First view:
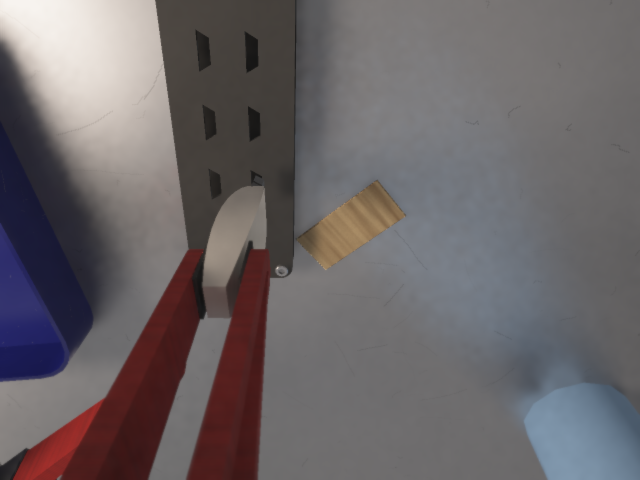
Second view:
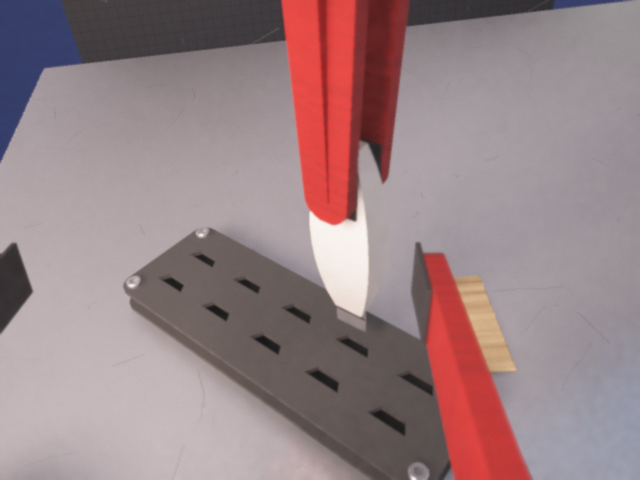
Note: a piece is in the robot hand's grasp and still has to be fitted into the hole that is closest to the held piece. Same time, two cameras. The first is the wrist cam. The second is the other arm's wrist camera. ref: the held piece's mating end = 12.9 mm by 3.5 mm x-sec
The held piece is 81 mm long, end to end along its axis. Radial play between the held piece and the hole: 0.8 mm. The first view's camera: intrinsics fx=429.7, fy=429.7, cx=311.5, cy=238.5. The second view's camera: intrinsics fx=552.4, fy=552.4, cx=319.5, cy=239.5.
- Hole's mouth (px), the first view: [256, 186]
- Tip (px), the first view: [261, 188]
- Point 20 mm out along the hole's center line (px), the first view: [250, 204]
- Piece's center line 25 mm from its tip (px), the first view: [251, 213]
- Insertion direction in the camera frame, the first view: [0.01, -0.50, 0.86]
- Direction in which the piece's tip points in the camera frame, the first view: [0.05, -0.49, 0.87]
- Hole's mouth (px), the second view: [354, 344]
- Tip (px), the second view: [353, 322]
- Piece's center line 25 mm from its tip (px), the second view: [351, 277]
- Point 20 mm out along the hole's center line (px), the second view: [354, 309]
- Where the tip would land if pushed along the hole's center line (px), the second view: [354, 336]
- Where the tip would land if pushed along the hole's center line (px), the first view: [263, 181]
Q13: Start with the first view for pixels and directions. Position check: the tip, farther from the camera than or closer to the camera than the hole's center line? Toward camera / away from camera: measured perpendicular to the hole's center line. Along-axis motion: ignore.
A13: Closer
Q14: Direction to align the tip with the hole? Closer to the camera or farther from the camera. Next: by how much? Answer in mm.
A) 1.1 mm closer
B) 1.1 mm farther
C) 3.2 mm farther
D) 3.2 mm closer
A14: C
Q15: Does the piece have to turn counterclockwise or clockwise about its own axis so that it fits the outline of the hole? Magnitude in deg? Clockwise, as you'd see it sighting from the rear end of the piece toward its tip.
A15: 2° clockwise
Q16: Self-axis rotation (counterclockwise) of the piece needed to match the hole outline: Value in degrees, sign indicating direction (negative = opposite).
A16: -2
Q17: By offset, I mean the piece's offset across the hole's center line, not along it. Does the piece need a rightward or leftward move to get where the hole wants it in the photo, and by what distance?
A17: Leftward, 2.2 mm
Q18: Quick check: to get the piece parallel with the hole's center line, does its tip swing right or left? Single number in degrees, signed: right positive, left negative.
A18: -2
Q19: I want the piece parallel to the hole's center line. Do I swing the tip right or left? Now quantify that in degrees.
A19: 2° left
